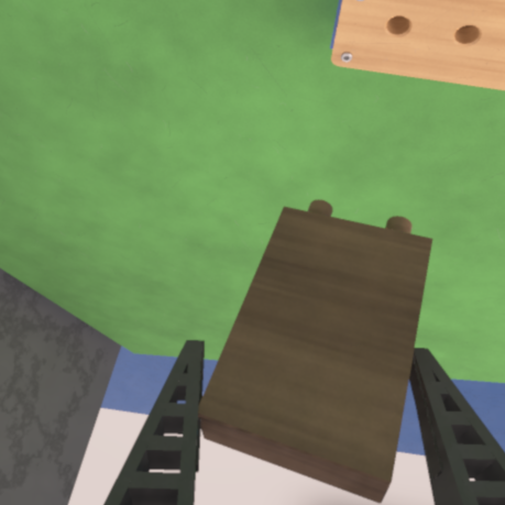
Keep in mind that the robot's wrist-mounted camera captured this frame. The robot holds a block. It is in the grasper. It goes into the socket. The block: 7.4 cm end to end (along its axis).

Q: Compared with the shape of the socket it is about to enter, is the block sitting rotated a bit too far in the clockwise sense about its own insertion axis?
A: No
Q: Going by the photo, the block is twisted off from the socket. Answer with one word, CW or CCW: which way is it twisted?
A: CCW
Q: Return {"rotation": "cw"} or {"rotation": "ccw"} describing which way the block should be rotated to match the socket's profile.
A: {"rotation": "cw"}
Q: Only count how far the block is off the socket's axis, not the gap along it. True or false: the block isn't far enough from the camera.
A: False
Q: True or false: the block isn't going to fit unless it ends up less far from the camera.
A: True
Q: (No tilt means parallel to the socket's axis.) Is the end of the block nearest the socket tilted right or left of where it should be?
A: right
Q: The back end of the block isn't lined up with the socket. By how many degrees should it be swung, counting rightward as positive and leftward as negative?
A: +6°
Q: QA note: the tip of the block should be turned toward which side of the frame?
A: Left
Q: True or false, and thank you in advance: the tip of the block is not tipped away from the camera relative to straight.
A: False
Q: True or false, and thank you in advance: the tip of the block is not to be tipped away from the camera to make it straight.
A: True
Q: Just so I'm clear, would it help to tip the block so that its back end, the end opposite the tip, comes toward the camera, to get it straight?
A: No
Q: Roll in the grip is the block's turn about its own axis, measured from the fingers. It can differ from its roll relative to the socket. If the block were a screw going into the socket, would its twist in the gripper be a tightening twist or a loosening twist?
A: It would be a loosening twist of 8 degrees.
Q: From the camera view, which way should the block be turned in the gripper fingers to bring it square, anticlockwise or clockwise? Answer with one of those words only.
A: clockwise
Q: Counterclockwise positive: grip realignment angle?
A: -8°
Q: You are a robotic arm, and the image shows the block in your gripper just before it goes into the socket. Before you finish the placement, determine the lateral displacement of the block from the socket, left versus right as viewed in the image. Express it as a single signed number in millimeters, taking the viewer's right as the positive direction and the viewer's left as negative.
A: -18 mm
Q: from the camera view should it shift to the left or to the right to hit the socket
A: to the right
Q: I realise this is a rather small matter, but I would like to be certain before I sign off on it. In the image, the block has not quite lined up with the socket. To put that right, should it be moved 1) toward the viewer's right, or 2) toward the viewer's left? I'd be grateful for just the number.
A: 1
